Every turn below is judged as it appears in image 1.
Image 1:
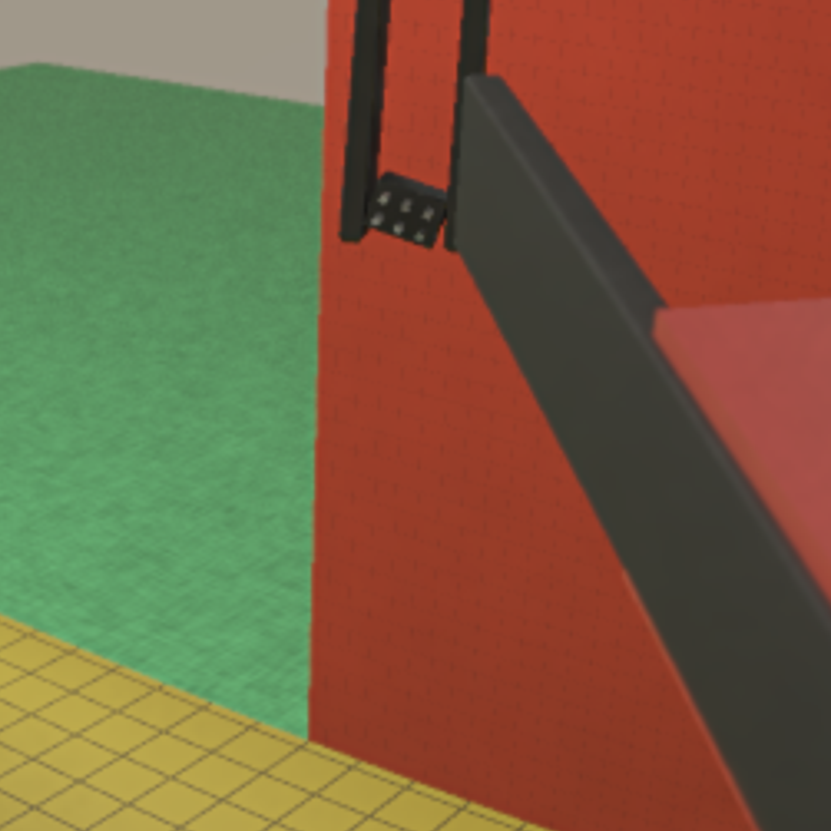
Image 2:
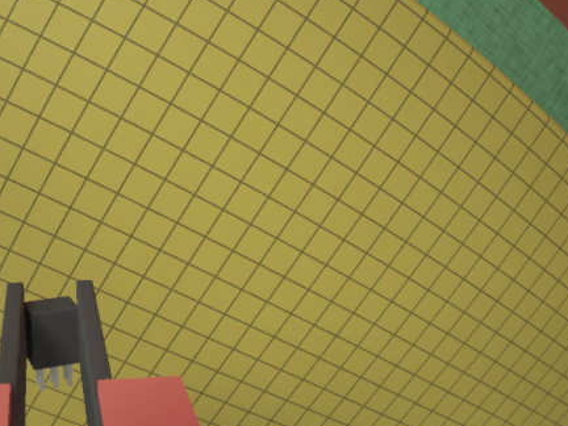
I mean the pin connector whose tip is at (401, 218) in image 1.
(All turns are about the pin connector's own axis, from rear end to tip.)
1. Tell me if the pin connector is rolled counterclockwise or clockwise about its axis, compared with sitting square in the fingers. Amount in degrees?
15 deg clockwise
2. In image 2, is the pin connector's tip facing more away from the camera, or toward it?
away
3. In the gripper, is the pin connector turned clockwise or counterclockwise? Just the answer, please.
clockwise
